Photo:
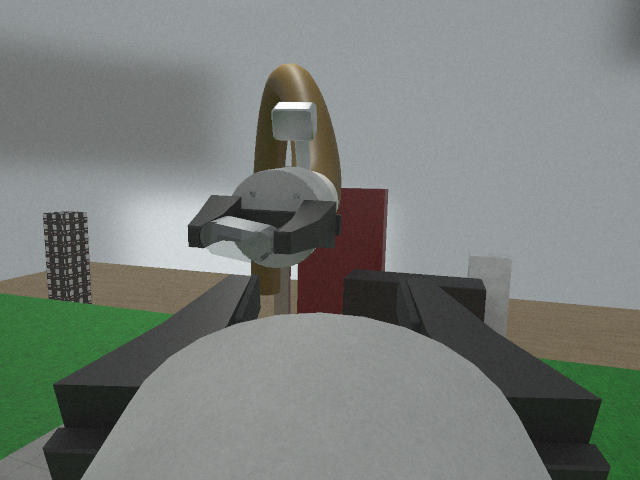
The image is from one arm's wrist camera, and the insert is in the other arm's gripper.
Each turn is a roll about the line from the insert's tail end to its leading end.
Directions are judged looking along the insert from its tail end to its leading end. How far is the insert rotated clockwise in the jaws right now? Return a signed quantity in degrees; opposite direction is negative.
-9
